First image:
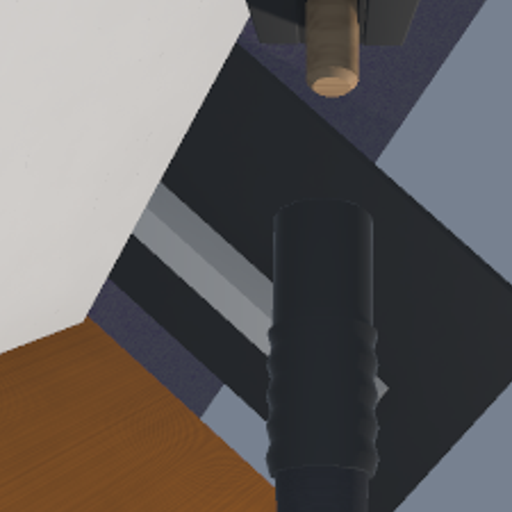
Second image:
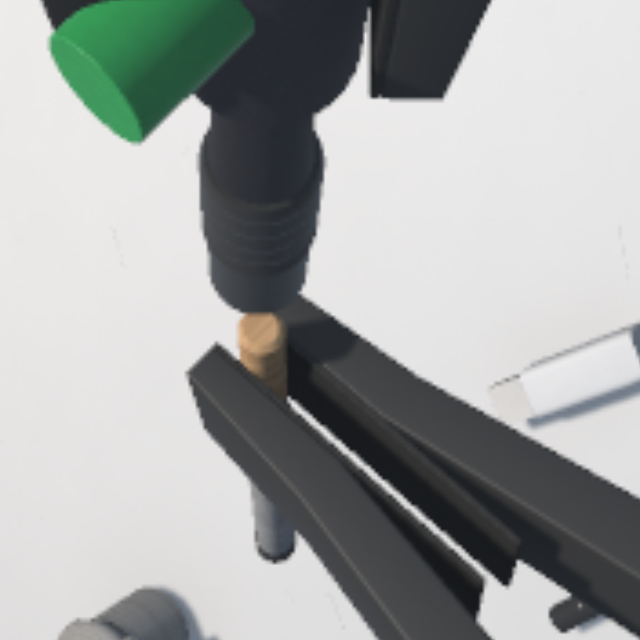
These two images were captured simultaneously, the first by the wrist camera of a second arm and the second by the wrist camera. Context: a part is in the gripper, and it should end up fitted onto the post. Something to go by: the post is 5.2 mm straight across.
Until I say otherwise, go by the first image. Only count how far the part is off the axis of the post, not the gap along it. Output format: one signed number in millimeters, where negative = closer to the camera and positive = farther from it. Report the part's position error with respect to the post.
0.7

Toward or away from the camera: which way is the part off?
Away from the camera

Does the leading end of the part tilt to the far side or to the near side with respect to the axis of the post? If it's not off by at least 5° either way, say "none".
none

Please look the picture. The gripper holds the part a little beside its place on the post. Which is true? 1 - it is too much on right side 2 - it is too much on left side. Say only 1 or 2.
2

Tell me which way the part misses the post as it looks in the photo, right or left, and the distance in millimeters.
Left, 0.8 millimeters
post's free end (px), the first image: (331, 87)
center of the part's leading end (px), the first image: (323, 218)
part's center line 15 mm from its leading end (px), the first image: (322, 366)
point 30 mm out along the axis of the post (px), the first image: (331, 385)
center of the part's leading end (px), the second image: (257, 268)
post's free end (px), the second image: (261, 328)
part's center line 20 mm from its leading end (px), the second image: (260, 182)
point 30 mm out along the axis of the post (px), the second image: (252, 203)
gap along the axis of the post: 13.3 mm
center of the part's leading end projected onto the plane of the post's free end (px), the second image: (261, 319)
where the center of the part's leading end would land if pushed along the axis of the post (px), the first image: (323, 90)

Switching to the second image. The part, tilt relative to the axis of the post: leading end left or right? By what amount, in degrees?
left, 2°

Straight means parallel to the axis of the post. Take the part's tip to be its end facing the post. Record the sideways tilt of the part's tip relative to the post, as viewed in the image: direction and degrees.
Left, 2°
